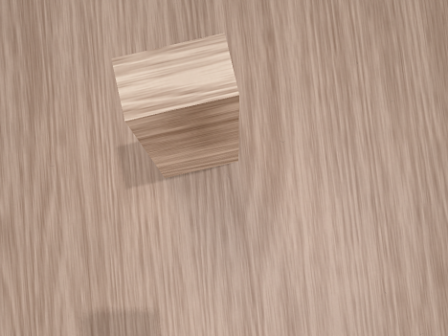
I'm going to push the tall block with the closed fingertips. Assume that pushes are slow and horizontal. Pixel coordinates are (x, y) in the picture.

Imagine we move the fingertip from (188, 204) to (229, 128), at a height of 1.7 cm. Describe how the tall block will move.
It slides, and turns counterclockwise by about 35° (seen from above).
